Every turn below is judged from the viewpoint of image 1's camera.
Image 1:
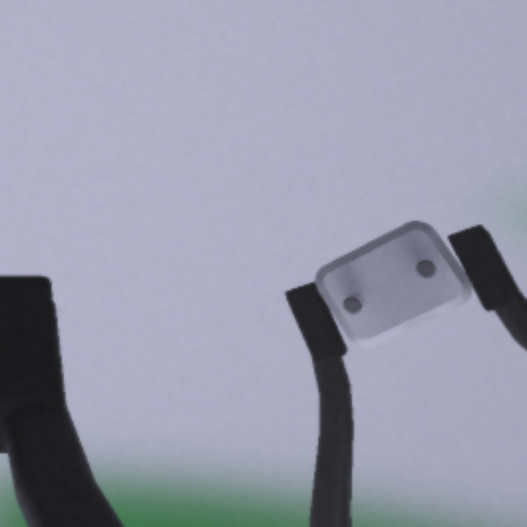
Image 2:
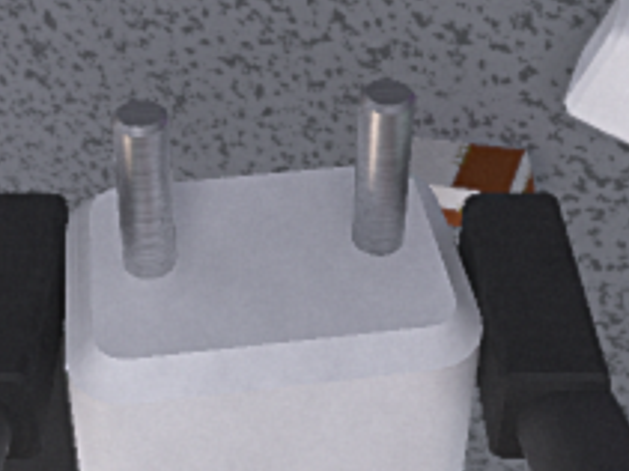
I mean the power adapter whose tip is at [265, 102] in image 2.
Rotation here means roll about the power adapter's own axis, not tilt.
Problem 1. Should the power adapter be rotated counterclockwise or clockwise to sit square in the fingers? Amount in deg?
Clockwise, 8°

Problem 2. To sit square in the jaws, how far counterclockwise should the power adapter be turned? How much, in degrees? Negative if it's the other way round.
-8
